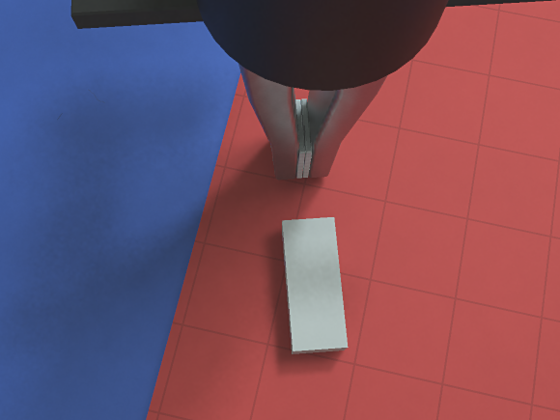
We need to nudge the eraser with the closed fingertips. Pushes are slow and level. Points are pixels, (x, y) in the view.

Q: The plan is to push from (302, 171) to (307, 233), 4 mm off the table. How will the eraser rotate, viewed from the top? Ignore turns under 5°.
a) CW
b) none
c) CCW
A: b
